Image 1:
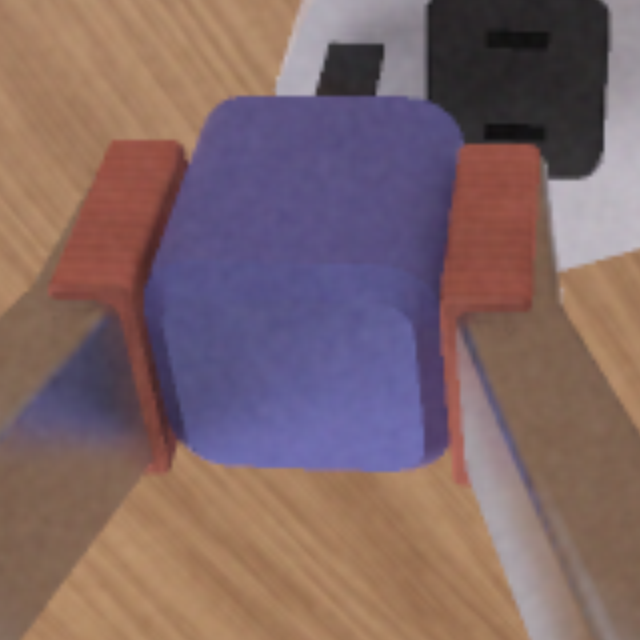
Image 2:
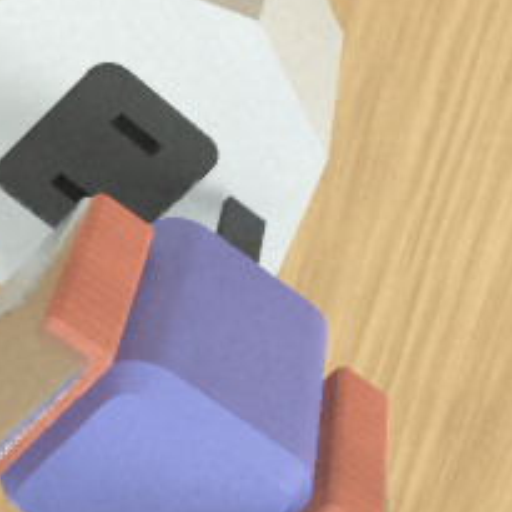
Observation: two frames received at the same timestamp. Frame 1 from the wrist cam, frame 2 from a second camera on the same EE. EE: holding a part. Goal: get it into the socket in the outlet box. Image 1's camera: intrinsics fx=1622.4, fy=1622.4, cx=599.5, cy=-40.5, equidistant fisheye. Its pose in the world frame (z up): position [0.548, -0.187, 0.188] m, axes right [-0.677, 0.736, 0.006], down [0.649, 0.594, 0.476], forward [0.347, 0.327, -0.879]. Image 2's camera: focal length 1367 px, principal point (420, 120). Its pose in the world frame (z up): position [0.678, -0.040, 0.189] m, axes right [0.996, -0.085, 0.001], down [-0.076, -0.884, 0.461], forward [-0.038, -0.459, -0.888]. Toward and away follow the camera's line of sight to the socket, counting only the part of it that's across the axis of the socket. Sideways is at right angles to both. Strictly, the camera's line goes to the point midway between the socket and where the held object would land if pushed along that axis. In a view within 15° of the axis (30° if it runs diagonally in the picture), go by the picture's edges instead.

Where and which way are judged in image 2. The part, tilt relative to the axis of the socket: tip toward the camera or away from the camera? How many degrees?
toward, 1°
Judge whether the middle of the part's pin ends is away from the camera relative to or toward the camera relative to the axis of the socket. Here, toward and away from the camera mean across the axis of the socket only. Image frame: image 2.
away
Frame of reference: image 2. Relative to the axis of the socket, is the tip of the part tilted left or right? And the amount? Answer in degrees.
0°
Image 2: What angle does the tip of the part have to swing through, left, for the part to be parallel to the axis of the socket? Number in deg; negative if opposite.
0
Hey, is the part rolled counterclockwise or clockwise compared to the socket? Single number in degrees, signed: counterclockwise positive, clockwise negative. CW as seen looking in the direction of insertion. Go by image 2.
3
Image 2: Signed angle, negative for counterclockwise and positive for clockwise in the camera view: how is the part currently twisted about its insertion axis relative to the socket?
-3°
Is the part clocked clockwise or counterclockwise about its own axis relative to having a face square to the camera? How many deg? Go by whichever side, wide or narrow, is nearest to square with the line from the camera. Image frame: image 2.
clockwise, 27°
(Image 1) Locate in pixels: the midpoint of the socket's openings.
(516, 87)
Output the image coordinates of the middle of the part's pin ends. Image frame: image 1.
(361, 93)
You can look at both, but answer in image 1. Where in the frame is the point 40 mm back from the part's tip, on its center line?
(310, 318)
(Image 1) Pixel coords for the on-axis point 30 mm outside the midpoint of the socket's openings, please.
(505, 250)
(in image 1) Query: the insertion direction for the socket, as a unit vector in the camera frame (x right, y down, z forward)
[-0.01, -0.48, 0.88]
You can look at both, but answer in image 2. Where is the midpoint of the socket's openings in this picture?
(106, 164)
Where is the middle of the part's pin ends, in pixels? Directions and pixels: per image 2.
(216, 239)
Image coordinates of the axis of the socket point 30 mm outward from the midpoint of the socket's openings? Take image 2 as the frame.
(52, 294)
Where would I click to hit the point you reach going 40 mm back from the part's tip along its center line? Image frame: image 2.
(168, 436)
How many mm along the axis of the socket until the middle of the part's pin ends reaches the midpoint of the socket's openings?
0.2 mm
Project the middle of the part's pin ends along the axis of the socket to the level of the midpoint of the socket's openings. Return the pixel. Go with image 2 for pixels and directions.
(216, 238)
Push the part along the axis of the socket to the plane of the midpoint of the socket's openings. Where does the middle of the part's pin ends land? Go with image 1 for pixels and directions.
(361, 92)
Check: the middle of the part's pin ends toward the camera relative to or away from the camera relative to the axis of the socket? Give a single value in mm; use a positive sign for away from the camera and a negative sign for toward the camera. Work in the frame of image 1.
3.9
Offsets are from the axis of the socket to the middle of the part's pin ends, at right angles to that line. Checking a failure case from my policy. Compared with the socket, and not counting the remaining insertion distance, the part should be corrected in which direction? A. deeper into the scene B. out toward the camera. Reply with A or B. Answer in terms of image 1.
B
